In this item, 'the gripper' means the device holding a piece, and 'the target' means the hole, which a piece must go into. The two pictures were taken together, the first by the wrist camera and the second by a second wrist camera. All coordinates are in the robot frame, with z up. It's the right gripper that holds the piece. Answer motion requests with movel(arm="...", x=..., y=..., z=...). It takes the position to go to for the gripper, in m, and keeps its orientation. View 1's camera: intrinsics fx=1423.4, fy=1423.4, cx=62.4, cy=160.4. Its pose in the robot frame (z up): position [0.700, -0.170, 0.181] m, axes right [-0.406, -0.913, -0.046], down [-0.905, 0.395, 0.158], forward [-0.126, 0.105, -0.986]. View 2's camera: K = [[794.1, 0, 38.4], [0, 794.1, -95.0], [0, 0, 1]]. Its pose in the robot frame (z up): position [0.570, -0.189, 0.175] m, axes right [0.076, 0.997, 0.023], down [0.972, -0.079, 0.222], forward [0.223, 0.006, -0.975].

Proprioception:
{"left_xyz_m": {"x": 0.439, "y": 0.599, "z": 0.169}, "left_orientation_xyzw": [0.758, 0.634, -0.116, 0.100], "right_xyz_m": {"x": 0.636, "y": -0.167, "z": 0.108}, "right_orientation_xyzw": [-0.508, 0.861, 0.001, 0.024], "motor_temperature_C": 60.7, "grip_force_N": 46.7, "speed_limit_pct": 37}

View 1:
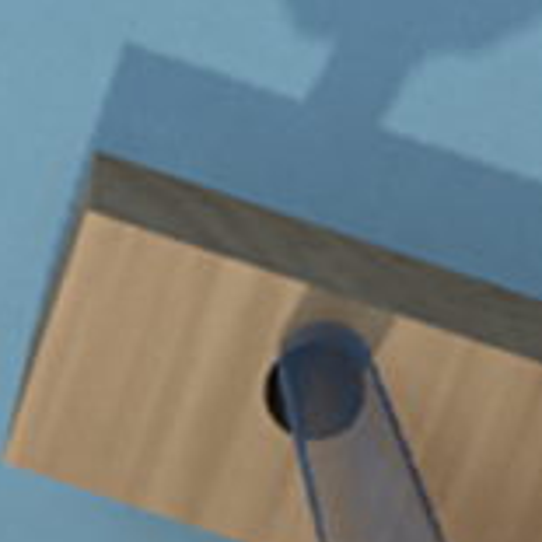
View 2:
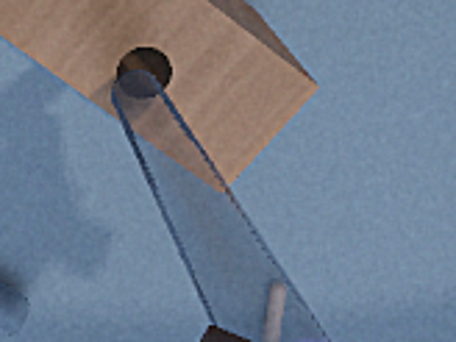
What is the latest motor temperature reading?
60.7 C
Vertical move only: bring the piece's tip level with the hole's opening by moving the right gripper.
movel(arm="right", x=0.636, y=-0.167, z=0.106)
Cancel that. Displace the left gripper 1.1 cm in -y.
movel(arm="left", x=0.439, y=0.588, z=0.169)
